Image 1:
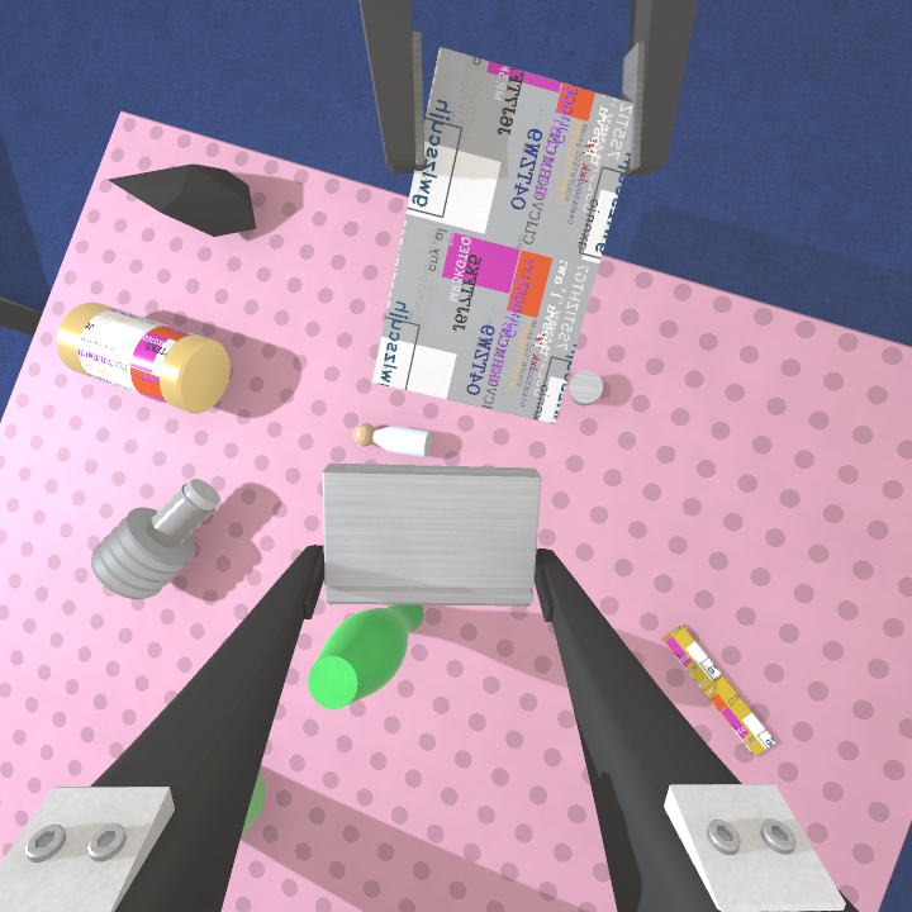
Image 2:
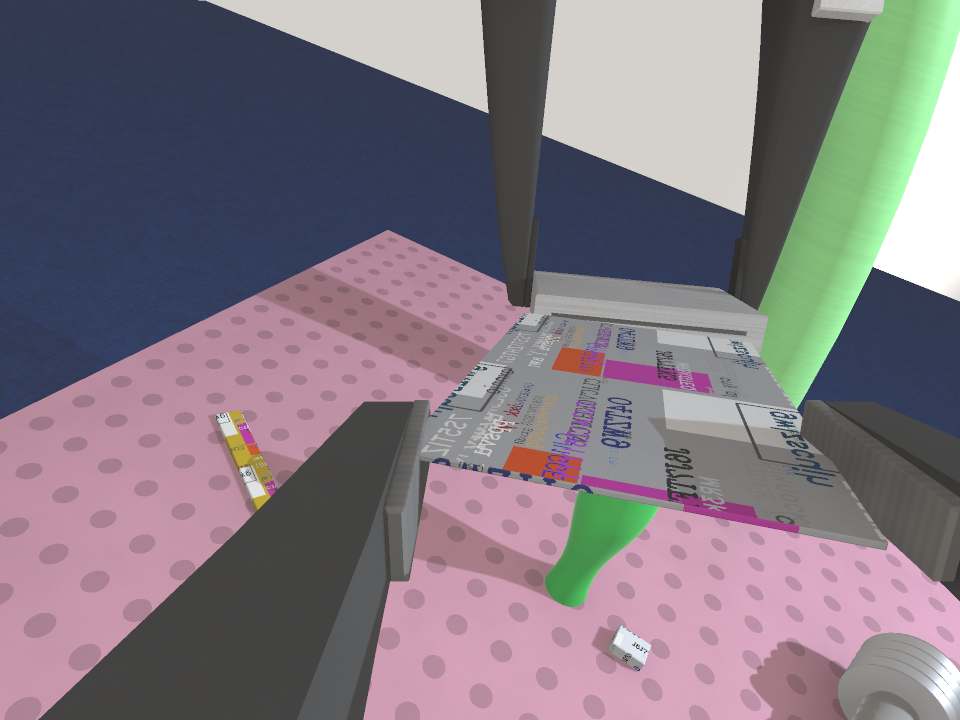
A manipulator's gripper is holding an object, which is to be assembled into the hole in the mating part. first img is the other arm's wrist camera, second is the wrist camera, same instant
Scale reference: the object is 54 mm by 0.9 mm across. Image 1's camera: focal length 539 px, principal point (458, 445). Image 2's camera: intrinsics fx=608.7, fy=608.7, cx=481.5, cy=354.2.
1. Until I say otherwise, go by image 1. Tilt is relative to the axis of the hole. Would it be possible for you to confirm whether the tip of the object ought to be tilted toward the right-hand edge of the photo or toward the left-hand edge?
It ought to be tilted toward the right-hand edge.

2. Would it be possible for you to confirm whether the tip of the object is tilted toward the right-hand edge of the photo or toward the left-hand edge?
It is tilted toward the left-hand edge.

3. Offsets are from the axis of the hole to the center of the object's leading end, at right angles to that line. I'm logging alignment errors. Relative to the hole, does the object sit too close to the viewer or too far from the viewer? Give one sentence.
It sits too close to the viewer.

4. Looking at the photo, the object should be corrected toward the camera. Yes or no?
No

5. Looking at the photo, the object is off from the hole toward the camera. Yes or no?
Yes

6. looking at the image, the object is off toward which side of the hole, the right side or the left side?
the right side

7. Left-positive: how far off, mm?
-9 mm
